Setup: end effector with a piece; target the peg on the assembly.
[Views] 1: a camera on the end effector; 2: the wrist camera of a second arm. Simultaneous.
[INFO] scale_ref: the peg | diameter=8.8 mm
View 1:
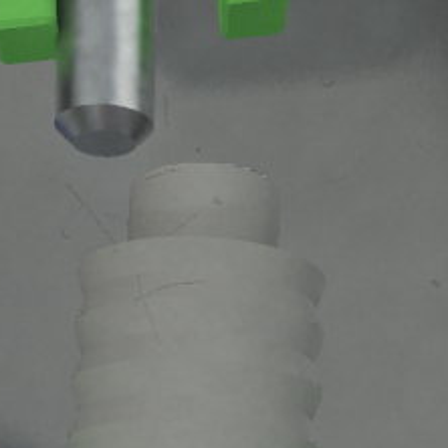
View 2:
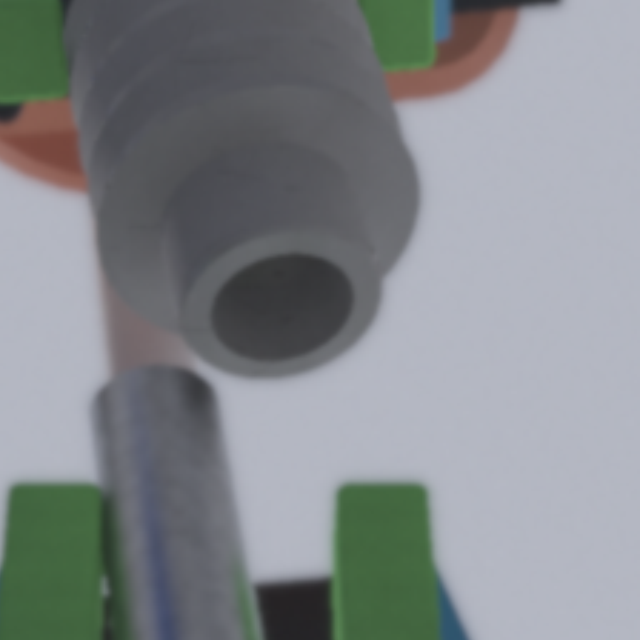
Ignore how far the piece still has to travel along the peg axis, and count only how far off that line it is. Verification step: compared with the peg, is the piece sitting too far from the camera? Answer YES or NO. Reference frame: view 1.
YES
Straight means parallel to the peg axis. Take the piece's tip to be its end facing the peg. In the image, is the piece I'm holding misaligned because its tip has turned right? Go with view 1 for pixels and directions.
Yes
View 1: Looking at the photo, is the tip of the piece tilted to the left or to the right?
To the right.
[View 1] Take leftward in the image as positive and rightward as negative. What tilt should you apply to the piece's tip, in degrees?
2°
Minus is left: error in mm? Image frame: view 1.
9 mm
